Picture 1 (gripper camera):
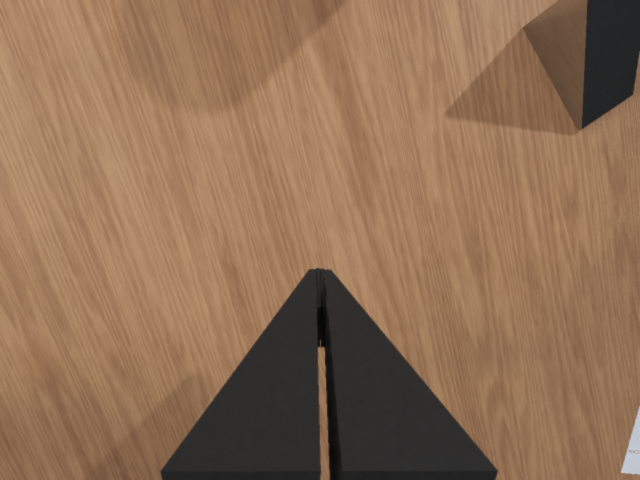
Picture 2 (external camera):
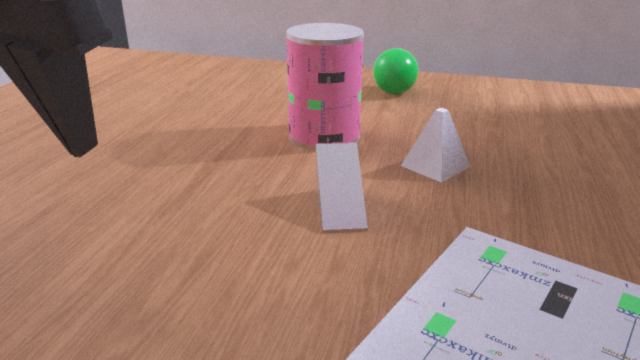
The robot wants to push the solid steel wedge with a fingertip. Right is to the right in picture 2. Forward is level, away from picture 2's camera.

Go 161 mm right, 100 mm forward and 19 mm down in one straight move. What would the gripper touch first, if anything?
Nothing
